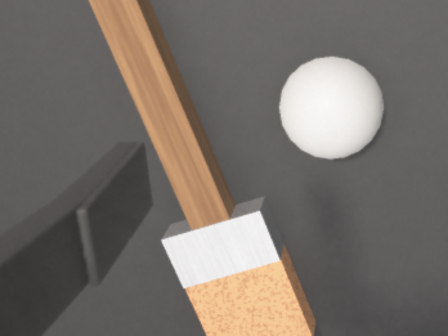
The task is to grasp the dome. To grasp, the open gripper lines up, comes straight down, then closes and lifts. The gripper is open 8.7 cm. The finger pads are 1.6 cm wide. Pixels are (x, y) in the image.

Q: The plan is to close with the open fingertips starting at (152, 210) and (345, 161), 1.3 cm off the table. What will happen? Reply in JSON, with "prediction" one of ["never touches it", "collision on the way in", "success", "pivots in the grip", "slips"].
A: {"prediction": "collision on the way in"}
